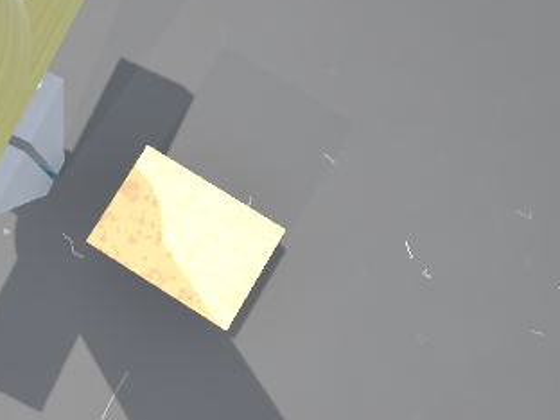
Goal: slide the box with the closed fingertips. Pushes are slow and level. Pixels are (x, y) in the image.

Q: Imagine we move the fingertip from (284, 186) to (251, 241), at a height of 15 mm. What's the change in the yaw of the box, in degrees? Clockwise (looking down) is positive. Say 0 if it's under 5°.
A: 23
